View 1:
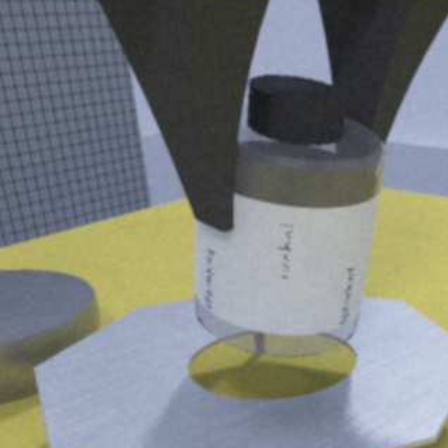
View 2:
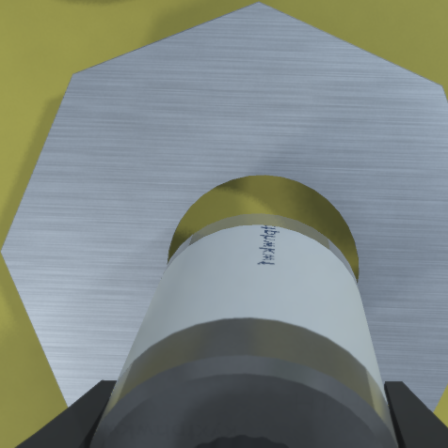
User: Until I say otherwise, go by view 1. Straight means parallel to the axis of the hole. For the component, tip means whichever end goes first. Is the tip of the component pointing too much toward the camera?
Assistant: No

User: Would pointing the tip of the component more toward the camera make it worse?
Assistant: No

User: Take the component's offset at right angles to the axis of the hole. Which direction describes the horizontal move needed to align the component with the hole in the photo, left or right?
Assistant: Left

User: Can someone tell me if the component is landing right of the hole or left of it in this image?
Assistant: It's landing right of it.

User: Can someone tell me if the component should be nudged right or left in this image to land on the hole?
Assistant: It should be nudged left.

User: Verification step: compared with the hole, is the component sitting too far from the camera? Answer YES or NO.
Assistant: NO

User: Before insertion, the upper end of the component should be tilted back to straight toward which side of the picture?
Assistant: Left

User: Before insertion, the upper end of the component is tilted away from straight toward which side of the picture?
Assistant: Right
